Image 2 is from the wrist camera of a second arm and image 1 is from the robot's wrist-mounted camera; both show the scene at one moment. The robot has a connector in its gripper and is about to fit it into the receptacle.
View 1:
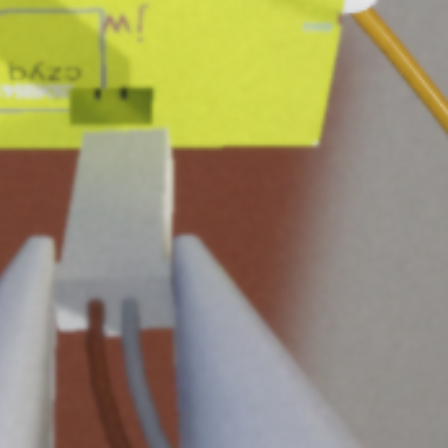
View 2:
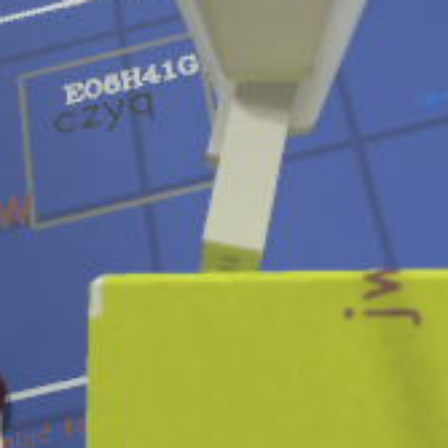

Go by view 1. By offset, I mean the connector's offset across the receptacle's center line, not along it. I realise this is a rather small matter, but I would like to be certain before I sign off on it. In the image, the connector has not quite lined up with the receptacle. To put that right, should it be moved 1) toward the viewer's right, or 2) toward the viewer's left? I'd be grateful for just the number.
2
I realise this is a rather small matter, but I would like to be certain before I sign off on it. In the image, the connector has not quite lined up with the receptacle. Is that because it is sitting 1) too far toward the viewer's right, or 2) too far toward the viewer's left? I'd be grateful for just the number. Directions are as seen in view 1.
1
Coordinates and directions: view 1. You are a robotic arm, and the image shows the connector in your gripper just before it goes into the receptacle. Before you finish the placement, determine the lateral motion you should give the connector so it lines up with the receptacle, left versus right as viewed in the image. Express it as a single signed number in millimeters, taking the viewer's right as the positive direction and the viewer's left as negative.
-2 mm
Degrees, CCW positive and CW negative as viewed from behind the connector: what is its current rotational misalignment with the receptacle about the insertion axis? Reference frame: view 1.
7°
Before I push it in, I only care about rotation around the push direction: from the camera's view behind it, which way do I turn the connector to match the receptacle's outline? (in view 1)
Clockwise
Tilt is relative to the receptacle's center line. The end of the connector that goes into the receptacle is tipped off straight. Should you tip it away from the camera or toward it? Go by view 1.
toward
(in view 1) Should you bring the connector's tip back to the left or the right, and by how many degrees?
The left, 5°
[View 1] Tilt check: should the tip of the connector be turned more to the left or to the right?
left
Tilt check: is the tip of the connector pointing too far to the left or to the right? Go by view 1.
right
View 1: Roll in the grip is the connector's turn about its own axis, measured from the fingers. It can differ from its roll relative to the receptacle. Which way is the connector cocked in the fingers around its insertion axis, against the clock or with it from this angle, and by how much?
Against the clock, 7°
